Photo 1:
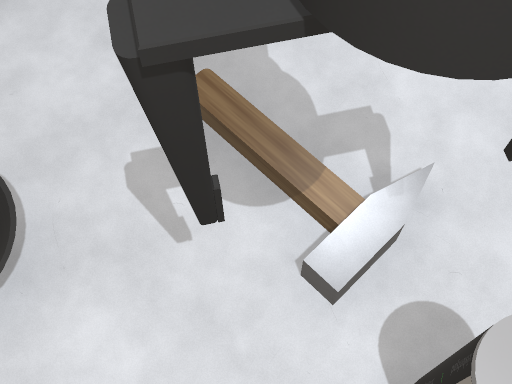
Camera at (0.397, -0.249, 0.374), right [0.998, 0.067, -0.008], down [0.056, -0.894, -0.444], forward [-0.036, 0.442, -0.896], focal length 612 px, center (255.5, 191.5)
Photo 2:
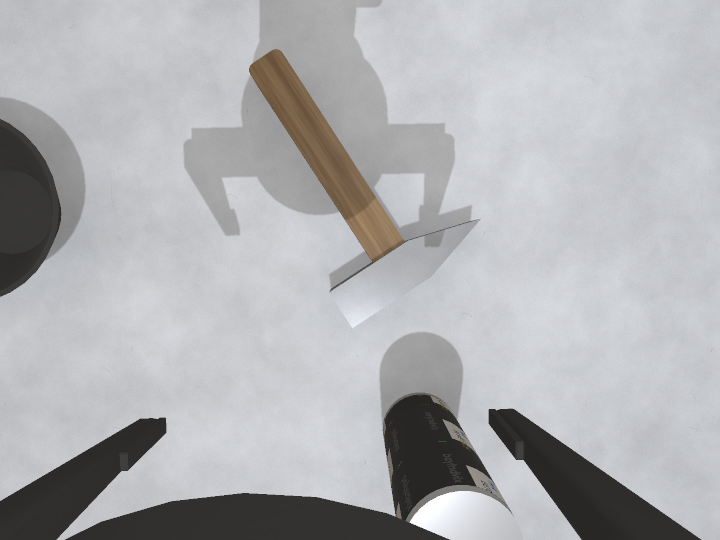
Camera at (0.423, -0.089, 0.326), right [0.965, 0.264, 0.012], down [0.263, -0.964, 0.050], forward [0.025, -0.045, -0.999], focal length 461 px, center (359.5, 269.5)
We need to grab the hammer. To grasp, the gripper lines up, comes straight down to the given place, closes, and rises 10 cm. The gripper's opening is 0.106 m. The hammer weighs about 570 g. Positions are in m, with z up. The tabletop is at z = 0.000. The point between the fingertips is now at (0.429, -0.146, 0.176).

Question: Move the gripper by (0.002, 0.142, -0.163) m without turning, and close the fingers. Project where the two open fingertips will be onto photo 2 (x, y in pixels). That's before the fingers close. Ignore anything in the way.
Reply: (320, 129) and (478, 126)

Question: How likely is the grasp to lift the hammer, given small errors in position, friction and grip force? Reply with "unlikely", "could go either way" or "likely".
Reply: unlikely

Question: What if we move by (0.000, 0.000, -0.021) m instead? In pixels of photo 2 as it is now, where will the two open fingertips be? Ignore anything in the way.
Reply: (190, 402) and (471, 395)

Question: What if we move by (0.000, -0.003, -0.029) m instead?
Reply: (194, 404) and (464, 397)
